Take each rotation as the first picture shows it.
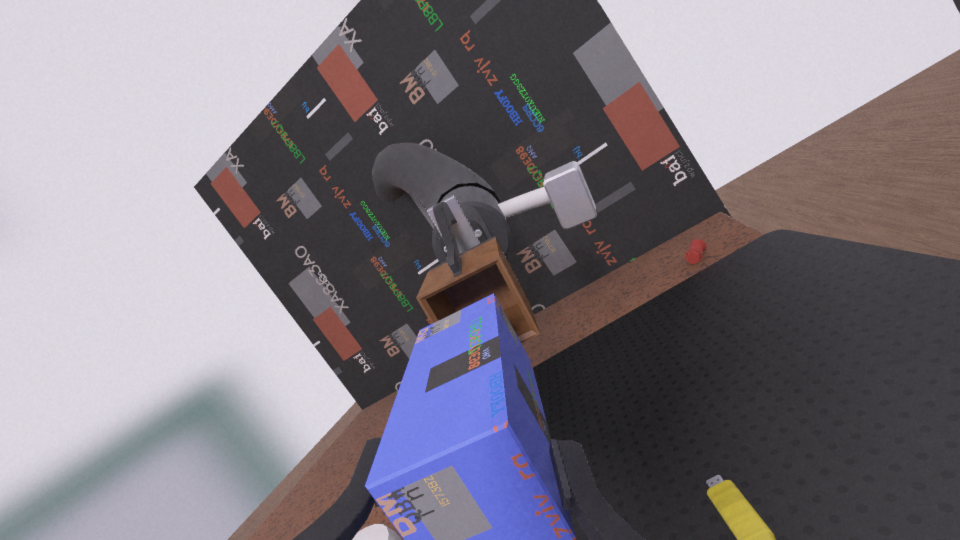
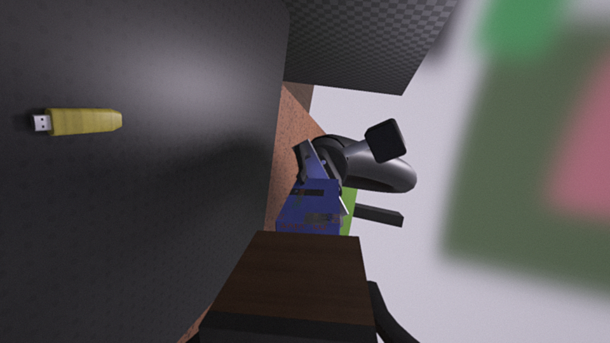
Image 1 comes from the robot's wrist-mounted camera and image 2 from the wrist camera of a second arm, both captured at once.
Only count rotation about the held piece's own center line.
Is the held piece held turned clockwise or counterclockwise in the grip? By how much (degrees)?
counterclockwise, 29 deg
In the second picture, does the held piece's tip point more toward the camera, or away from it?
toward
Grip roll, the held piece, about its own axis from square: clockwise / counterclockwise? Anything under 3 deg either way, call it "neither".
counterclockwise
